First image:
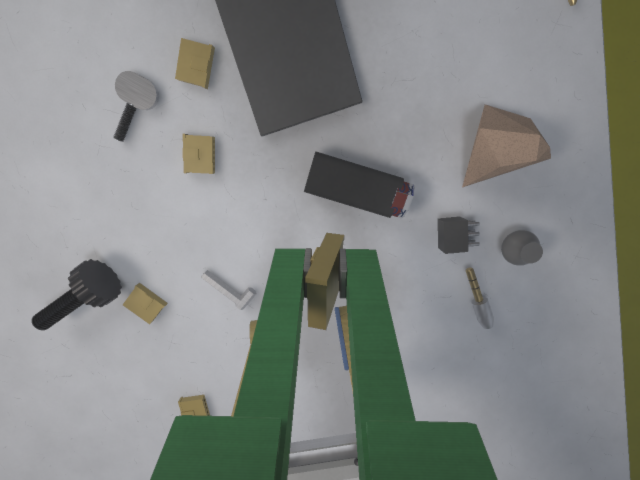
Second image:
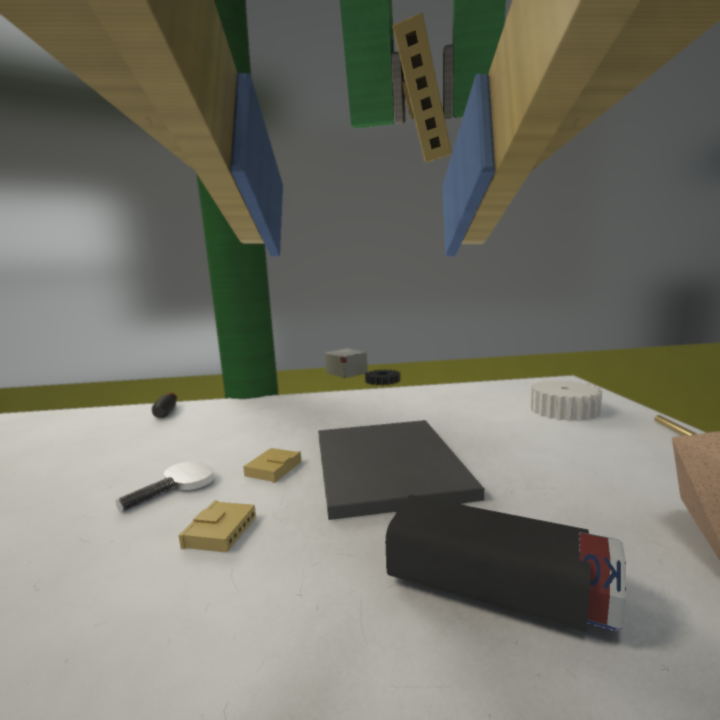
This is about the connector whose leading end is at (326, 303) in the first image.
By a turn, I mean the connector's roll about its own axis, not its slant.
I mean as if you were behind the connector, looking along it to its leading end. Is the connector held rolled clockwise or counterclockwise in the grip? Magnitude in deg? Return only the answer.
13° clockwise
